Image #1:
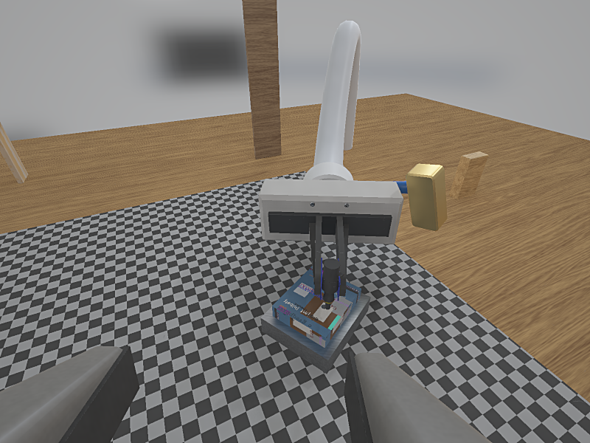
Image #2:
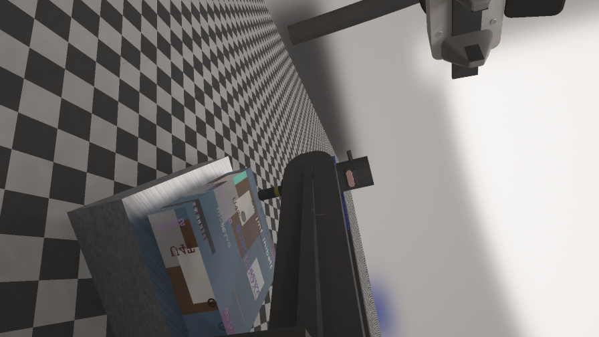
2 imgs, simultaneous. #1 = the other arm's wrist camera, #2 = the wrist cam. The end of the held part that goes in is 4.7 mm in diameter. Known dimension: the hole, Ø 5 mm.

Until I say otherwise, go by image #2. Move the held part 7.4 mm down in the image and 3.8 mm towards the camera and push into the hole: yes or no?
Yes. It's already straight, so go ahead.
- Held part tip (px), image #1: (327, 308)
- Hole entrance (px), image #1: (324, 306)
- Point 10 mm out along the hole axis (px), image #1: (324, 298)
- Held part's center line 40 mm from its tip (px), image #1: (331, 272)
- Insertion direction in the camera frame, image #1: [0.00, 0.83, 0.55]
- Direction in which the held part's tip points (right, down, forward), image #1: [-0.01, 0.83, 0.55]
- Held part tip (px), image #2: (259, 195)
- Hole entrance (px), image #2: (243, 216)
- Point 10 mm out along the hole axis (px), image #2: (264, 212)
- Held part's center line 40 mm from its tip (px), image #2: (348, 175)
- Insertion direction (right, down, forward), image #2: [-0.95, 0.22, 0.20]
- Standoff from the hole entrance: 7.7 mm
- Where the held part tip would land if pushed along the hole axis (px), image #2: (243, 199)
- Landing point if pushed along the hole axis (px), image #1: (327, 314)
